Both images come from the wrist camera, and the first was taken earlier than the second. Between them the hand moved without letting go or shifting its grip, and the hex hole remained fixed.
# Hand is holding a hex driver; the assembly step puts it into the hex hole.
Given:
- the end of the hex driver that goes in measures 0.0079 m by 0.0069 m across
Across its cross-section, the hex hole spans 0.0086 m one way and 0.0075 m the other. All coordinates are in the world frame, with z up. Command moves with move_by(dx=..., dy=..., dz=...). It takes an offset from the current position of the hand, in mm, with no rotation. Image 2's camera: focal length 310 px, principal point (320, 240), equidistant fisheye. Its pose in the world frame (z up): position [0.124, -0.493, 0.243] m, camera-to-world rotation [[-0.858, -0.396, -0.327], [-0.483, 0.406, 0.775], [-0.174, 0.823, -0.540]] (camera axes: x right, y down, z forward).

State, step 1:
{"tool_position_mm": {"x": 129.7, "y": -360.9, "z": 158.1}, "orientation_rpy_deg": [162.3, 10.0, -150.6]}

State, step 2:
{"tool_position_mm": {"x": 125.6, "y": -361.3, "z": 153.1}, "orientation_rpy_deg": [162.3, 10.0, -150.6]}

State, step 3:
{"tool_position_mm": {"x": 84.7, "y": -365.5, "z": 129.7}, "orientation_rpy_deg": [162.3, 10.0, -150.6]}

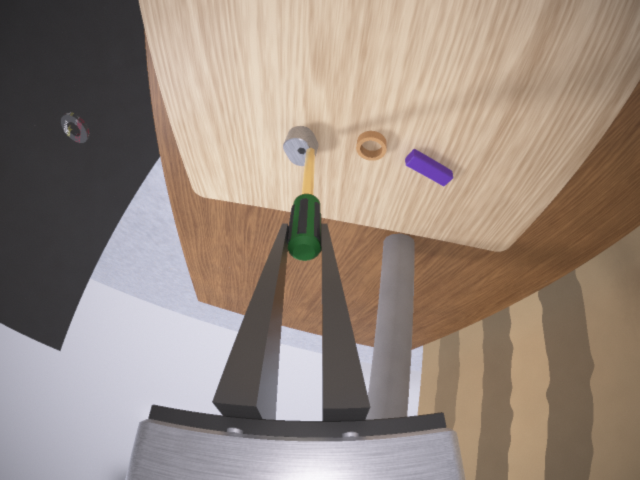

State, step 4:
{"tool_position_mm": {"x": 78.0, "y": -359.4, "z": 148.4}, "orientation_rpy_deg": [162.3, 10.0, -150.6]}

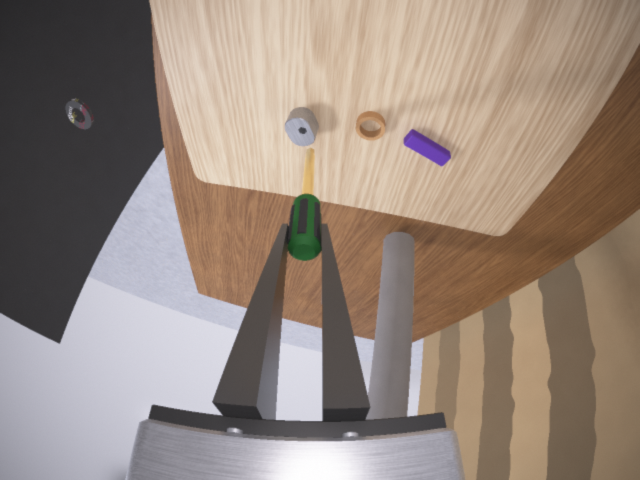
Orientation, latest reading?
[162.3, 10.0, -150.6]

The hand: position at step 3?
{"x": 84.7, "y": -365.5, "z": 129.7}
